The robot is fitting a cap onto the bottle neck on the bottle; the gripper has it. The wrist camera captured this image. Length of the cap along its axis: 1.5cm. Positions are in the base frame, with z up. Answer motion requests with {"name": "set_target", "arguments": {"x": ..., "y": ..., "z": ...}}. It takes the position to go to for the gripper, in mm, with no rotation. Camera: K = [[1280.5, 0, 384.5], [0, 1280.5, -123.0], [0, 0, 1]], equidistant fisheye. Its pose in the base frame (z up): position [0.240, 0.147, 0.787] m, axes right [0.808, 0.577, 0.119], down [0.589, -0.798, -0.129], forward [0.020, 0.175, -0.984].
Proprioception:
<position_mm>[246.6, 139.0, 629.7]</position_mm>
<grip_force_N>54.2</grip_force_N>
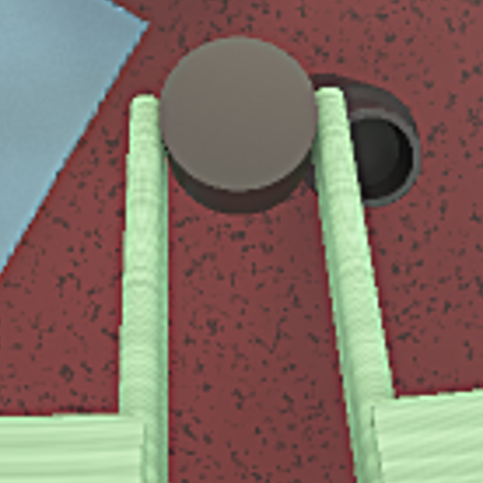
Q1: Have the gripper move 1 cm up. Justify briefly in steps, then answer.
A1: Now at [246.6, 139.0, 629.7]
Move by [0.0, 0.0, 10.0]
x: 246.6 + 0.0 = 246.6
y: 139.0 + 0.0 = 139.0
z: 629.7 + 10.0 = 639.7
Answer: {"name": "set_target", "arguments": {"x": 246.6, "y": 139.0, "z": 639.7}}

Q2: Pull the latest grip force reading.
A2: 54.2 N

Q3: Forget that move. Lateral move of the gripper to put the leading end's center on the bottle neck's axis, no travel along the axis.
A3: {"name": "set_target", "arguments": {"x": 261.9, "y": 147.3, "z": 629.7}}
